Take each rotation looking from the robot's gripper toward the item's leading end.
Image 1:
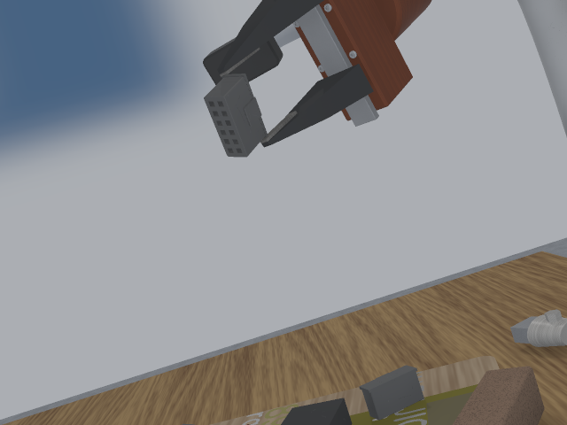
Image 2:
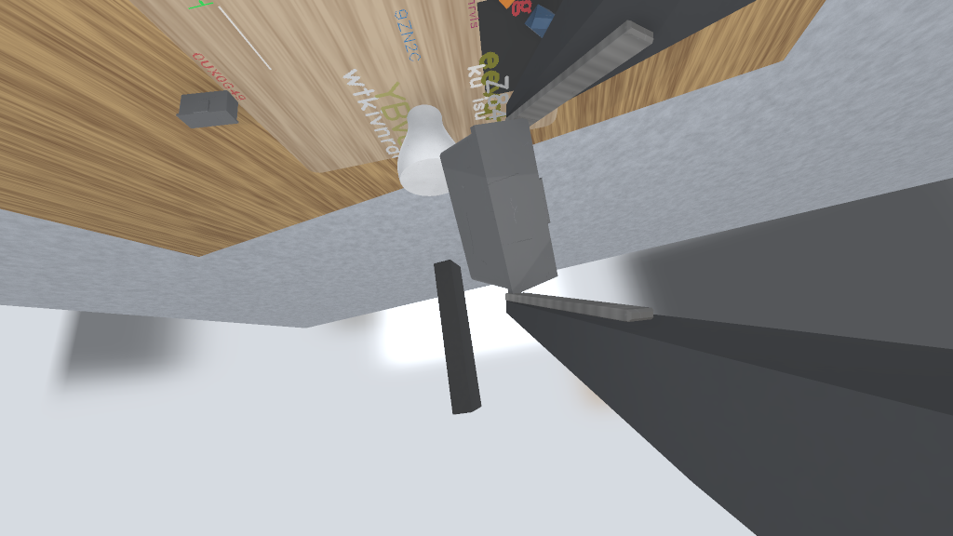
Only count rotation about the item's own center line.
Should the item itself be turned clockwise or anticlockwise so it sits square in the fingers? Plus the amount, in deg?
Clockwise, 18°
